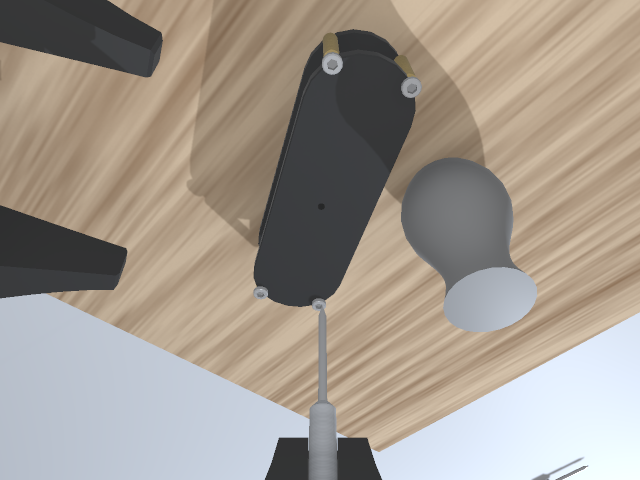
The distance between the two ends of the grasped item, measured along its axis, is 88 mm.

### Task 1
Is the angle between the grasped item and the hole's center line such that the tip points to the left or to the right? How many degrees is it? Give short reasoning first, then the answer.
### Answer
Tip at (322, 306)
30 mm back along its center line: (322, 397)
If it were straight, that would be at (323, 389)
The difference has a component of 1.4 px to the left
At about 3.76 px/mm, that's 1.4 / 3.76 = 0.4 mm
Its tail end leans asin(0.4 / 30) = 1° that way, so its tip points to the right
=> 1° right
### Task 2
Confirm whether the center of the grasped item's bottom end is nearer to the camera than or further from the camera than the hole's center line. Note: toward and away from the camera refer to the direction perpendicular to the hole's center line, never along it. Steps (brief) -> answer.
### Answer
Tip at (322, 306), hole at (321, 206)
Gap along the axis ≈ 38.8 mm
Pushed straight in, it lands at (320, 231)
Its miss has a component of 24.6 px further from the camera
Scale that way ≈ 2.2 px/mm
Offset = 24.6 / 2.2 = 11.2 mm
=> further
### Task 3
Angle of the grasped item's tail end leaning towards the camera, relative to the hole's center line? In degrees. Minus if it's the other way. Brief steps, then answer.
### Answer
If it were straight, the grasped item would be seen about 46° from end-on
It's seen about 54° from end-on
Its tail end leans 54 - 46 = 8° further from the camera, so its tip points nearer to the camera
=> -8
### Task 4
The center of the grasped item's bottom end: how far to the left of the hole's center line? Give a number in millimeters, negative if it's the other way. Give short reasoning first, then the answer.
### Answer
Tip at (322, 306), hole at (321, 206)
Gap along the axis ≈ 38.8 mm
Pushed straight in, it lands at (320, 231)
Its miss has a component of 0.9 px to the left
Scale that way ≈ 2.71 px/mm
Offset = 0.9 / 2.71 = 0.3 mm
=> +0.3
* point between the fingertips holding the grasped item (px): (322, 453)
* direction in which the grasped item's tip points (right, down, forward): [0.00, -0.72, 0.69]
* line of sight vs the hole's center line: 34°
